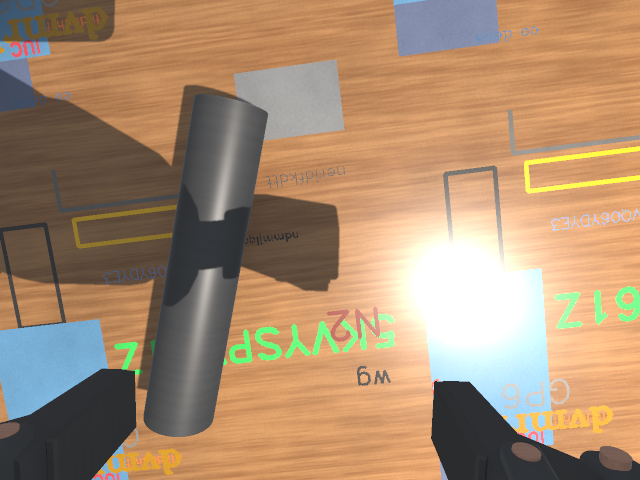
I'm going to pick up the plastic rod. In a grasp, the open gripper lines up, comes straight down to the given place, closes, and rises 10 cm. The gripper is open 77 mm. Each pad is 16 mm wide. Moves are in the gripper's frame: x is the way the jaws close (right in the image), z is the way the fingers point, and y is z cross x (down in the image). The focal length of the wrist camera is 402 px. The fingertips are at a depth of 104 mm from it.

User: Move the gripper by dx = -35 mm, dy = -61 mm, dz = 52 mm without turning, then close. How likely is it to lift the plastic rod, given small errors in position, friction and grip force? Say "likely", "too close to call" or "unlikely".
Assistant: unlikely

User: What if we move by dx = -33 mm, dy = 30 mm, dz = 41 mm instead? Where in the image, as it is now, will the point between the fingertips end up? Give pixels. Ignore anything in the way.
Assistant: (207, 420)

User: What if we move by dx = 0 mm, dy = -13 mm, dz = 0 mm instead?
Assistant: (283, 356)

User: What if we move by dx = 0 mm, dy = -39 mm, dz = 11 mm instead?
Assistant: (289, 250)
